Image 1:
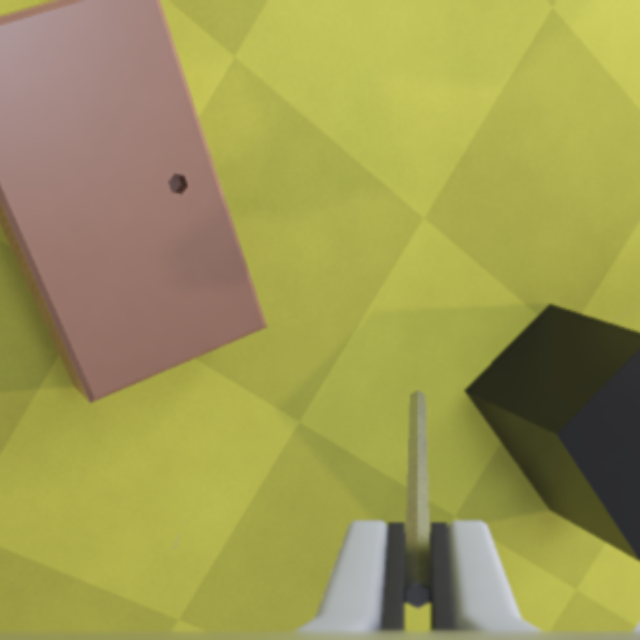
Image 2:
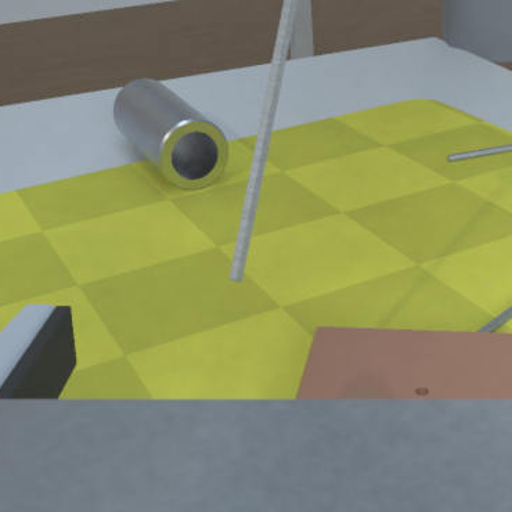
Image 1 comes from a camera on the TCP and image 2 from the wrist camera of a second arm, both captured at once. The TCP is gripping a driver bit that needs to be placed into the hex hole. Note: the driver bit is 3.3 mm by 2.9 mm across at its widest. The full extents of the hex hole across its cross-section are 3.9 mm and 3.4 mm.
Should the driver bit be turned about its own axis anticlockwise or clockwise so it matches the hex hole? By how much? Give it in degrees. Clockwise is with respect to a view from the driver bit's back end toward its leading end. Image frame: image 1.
anticlockwise, 16 deg
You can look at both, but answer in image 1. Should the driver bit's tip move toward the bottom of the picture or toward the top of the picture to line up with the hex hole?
up
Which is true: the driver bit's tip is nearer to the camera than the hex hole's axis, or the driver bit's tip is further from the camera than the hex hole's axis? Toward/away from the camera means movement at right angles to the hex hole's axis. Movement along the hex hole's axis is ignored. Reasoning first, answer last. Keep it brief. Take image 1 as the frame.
Image 1: leading end at (417, 398), hex hole at (178, 184)
Image 2: leading end at (235, 280), hex hole at (421, 391)
Let g be the gap along the axis, d the offset away from image 1's camera, and s the offset downward in image 1
s ≈ 18.0 mm
In image 1 it looks 48.8 mm out along the axis: 0.32 g + 0.94 d - 0.12 s = 48.8
In image 2 it looks 23.6 mm out along the axis: 0.81 g - 0.41 d + 0.41 s = 23.6
Solving: g = 40.5 mm, d = 40.4 mm
Final answer: further
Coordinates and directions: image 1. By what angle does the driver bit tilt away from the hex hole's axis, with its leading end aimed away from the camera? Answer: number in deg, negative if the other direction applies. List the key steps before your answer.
Leading end at (417, 398)
50 mm back along its center line: (417, 492)
If it were straight, that would be at (591, 489)
The difference has a component of 126.4 px nearer to the camera
At about 5.4 px/mm, that's 126.4 / 5.4 = 23.4 mm
Its back end leans asin(23.4 / 50) = 28° that way, so its leading end points further from the camera
Final answer: 28
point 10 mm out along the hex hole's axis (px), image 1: (196, 189)
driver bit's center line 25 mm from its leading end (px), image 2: (257, 169)
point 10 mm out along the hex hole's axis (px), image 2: (422, 358)
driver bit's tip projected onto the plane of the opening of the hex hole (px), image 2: (251, 425)
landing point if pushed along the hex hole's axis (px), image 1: (321, 348)
